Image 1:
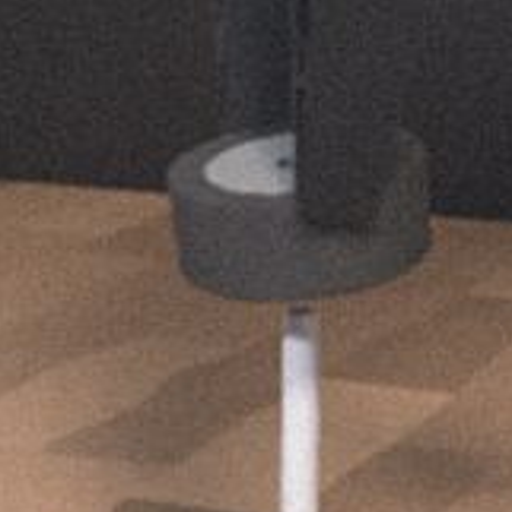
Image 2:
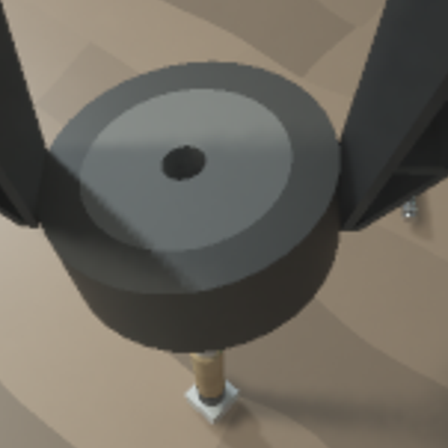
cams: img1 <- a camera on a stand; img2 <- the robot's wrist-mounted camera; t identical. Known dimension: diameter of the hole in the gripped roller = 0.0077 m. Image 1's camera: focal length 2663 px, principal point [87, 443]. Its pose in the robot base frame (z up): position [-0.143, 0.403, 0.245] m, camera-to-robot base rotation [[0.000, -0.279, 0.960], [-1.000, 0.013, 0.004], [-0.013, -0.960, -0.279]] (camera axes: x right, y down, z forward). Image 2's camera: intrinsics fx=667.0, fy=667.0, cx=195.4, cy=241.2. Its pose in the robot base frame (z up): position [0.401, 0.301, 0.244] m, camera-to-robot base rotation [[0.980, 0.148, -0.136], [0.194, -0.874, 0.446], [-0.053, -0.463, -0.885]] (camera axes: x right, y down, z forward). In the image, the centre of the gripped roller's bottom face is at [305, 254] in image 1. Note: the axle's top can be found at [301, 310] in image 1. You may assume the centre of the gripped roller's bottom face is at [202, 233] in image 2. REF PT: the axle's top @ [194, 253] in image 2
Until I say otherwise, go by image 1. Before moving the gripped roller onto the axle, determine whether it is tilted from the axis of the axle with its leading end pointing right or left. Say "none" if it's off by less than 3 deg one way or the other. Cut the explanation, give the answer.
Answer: right

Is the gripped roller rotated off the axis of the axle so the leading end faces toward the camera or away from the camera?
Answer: away

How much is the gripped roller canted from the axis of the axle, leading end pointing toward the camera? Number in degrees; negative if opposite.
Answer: -9

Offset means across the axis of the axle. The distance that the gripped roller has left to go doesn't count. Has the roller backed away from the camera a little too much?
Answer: Yes
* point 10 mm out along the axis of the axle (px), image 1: [302, 262]
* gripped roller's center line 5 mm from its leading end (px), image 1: [302, 231]
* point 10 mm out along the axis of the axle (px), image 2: [192, 230]
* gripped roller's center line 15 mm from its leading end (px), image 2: [188, 182]
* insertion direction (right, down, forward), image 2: [0.05, 0.46, 0.88]
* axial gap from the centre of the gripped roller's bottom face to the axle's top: 11.0 mm
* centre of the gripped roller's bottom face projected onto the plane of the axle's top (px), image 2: [204, 258]
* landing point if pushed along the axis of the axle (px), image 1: [304, 307]

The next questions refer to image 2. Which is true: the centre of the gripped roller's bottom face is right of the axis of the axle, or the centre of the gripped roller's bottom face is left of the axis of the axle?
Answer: right

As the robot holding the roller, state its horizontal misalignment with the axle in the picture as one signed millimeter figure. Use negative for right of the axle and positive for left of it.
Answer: -1.9 mm
